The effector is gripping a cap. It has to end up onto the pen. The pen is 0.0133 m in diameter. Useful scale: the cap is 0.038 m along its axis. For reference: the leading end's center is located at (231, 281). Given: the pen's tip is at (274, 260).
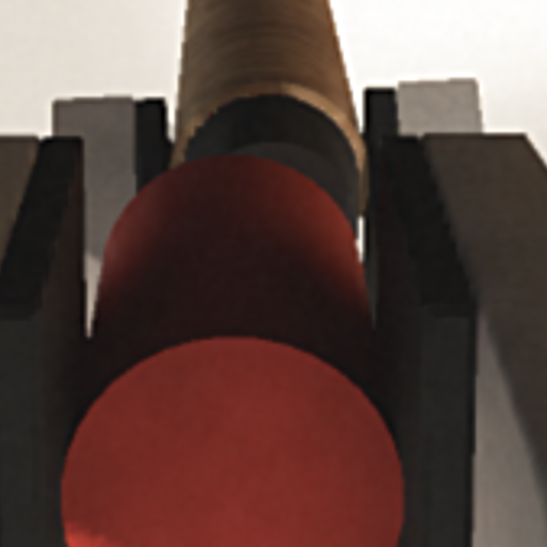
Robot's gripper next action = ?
Move the cap 2.8 mm to the right. Then push it straight on.
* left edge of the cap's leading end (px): (100, 285)
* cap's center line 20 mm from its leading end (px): (232, 383)
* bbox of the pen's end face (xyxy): [244, 231, 305, 289]
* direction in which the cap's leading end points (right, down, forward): [-0.01, -0.23, 0.97]
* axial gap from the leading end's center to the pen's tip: 4.6 mm
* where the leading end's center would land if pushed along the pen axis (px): (231, 261)
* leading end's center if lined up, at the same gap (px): (276, 280)
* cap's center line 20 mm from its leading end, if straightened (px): (232, 383)
